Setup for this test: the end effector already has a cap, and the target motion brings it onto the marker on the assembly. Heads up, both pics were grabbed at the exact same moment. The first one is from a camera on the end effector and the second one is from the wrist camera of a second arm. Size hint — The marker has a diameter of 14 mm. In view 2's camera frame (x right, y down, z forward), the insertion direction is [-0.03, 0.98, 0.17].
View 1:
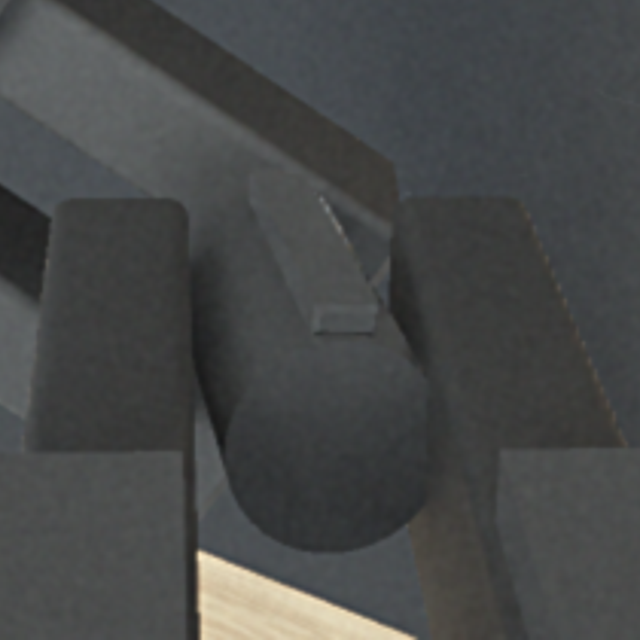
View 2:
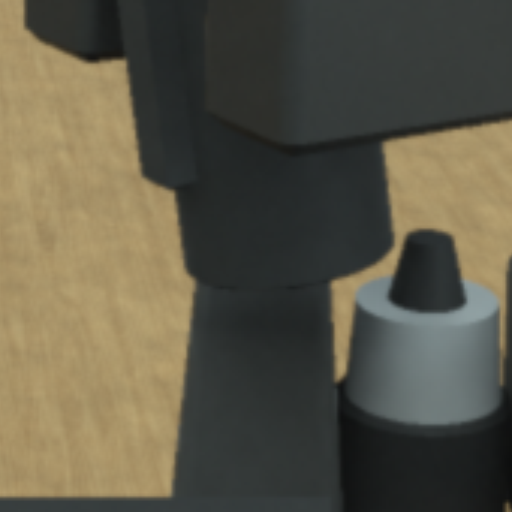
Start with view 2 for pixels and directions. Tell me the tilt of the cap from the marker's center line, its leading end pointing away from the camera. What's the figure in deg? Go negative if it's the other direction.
-1

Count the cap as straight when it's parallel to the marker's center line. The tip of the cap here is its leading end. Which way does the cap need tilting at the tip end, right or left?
Left

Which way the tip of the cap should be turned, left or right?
It should be turned to the left.

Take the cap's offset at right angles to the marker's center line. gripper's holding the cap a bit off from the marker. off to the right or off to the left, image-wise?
to the left

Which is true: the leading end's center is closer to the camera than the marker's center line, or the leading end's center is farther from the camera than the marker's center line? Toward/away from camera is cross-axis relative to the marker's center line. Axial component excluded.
closer

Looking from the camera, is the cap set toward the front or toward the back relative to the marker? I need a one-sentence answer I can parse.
It is set toward the front.
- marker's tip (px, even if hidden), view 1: (261, 384)
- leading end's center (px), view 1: (251, 251)
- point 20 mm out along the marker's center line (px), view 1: (272, 501)
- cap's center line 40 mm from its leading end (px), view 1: (332, 438)
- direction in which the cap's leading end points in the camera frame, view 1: [-0.13, -0.16, 0.98]
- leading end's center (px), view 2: (289, 255)
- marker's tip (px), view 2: (429, 236)
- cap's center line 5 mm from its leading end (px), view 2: (282, 196)
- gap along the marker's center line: 1.4 mm
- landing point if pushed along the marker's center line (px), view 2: (289, 272)
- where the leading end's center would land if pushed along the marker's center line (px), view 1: (251, 244)
